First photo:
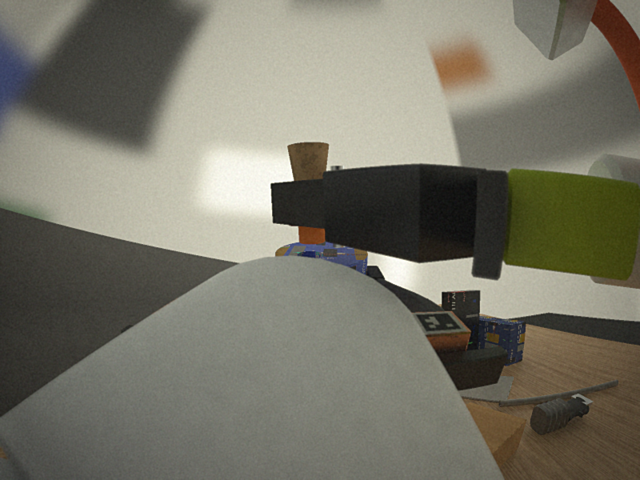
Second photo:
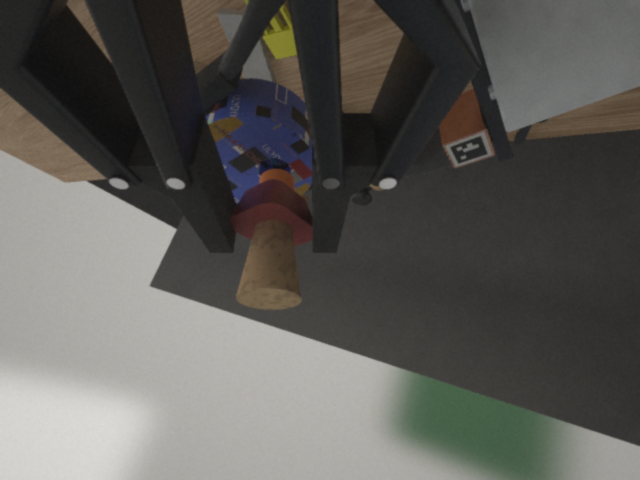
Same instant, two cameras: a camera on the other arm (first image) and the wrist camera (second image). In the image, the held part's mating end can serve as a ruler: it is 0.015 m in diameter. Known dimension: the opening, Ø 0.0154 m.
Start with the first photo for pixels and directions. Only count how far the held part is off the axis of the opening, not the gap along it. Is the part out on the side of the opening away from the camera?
No
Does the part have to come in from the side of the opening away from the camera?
No
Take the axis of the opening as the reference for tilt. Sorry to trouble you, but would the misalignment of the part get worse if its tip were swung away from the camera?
No
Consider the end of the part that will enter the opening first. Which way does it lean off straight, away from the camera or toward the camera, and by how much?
Toward the camera, 2°
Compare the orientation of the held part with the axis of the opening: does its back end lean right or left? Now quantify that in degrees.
Left, 2°
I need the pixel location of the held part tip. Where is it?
(312, 241)
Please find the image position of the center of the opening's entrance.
(310, 254)
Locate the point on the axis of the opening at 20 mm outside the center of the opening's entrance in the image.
(310, 221)
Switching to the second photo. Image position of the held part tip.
(277, 179)
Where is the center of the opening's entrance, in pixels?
(274, 170)
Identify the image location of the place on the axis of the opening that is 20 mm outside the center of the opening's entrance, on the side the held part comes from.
(271, 205)
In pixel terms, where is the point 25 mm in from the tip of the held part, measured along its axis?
(273, 229)
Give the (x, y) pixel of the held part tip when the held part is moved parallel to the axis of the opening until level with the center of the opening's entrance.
(278, 164)
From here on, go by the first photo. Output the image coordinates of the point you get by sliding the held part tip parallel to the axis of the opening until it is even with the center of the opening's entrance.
(312, 256)
